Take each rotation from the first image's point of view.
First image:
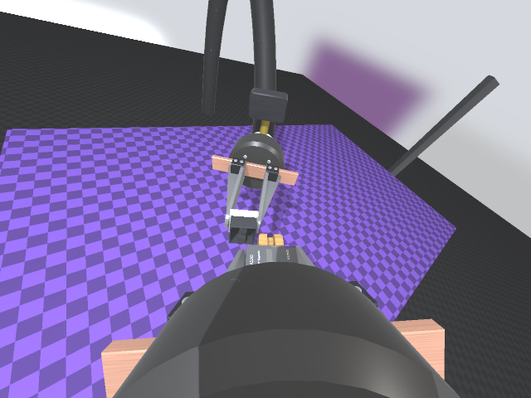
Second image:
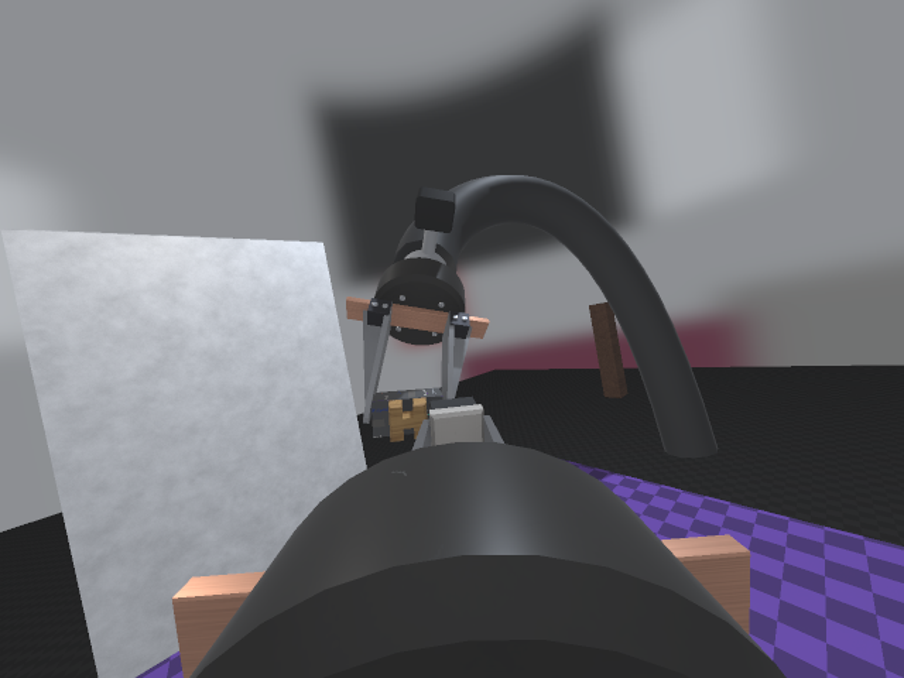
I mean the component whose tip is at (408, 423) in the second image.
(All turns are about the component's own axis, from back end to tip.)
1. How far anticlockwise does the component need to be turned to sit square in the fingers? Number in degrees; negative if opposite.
11.2
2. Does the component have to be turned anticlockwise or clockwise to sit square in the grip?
anticlockwise
